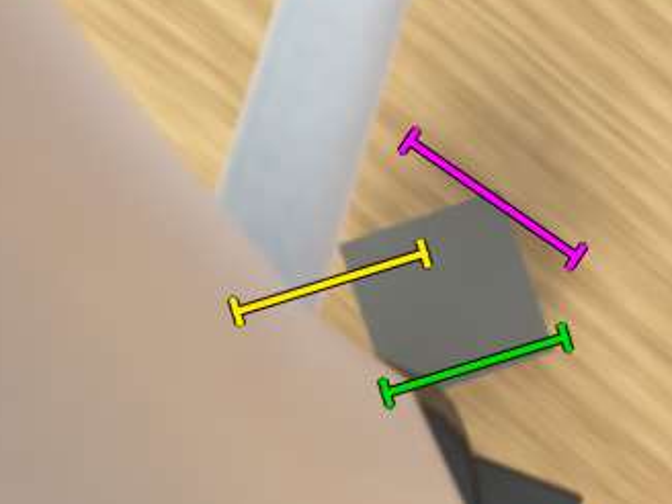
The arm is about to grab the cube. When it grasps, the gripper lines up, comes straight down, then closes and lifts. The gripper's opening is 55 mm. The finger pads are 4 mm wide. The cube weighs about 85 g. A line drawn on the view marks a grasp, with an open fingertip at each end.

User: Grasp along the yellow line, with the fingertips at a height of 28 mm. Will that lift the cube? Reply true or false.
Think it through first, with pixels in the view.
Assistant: Open fingertips: (236, 311) and (424, 253)
Way in: a finger hits the cube at (441, 240).
Answer: false
